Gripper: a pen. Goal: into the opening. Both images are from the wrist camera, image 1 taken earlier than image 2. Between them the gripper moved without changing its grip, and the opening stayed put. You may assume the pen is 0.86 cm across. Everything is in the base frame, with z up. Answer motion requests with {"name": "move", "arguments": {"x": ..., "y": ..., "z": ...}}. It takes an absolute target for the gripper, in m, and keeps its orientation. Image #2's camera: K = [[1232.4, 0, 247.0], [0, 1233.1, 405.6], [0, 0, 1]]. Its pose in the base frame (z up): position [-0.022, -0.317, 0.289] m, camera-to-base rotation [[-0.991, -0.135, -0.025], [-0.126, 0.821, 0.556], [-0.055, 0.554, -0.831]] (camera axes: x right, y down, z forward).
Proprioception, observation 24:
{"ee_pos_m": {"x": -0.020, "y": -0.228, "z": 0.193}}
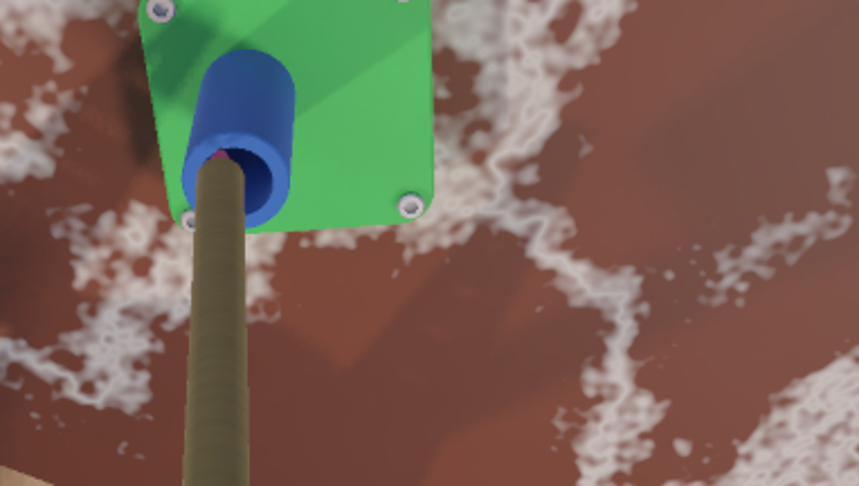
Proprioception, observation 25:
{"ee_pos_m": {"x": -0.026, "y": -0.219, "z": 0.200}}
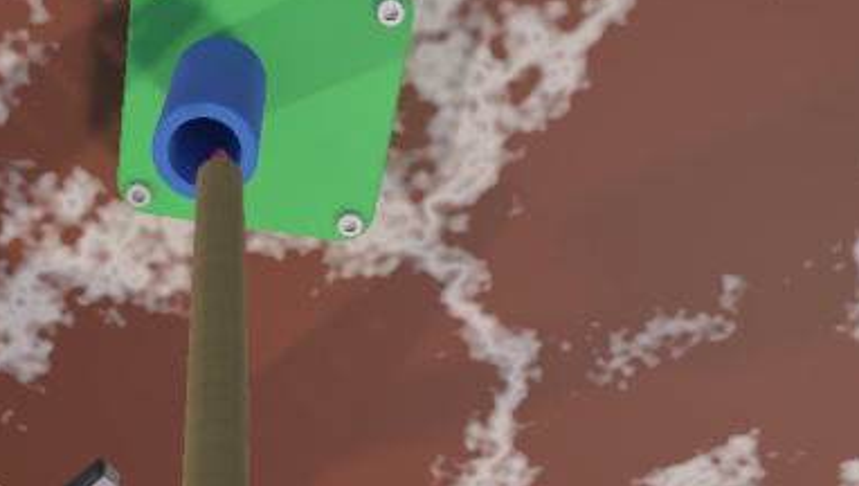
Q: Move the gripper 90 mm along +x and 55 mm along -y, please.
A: {"name": "move", "arguments": {"x": 0.064, "y": -0.274, "z": 0.200}}
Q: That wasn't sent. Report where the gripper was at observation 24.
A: {"x": -0.020, "y": -0.228, "z": 0.193}
